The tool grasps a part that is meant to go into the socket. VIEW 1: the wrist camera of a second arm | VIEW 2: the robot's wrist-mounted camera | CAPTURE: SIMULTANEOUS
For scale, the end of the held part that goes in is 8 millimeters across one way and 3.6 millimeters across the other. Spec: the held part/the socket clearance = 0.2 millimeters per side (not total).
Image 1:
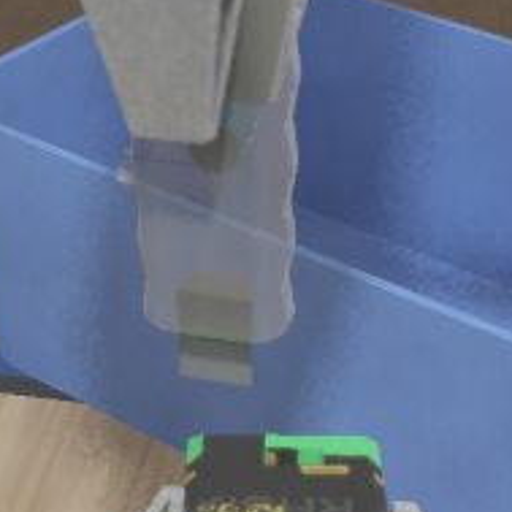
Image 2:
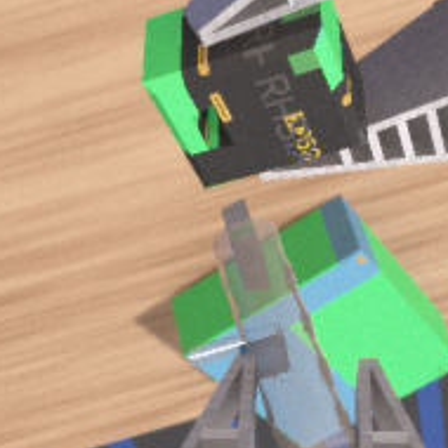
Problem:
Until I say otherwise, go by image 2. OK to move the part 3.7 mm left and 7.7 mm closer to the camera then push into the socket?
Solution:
No. Swing the part's tail end 13.6° left and 4.9° farther from the camera, pivoting on its tip. Turn it 13.5° counterclockwise, as seen from its tail end. Then make that move, and slide it straight in.

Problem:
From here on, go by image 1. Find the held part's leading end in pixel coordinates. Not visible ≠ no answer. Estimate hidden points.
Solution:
(220, 371)

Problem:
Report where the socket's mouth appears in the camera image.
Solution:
(294, 456)

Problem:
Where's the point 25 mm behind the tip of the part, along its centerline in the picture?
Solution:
(214, 169)

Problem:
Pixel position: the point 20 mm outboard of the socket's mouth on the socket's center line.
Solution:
(301, 292)

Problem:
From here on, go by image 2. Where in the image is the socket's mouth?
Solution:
(211, 129)

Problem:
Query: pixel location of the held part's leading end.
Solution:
(236, 220)

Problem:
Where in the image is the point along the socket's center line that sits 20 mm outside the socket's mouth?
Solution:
(210, 229)

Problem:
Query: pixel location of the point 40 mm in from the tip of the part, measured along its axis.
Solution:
(308, 424)

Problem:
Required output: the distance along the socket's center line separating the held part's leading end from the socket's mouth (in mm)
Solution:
10.8 mm

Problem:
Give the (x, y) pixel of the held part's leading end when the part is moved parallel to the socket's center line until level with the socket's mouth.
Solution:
(236, 168)

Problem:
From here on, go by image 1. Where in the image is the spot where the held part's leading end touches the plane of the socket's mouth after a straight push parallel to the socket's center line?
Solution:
(220, 456)
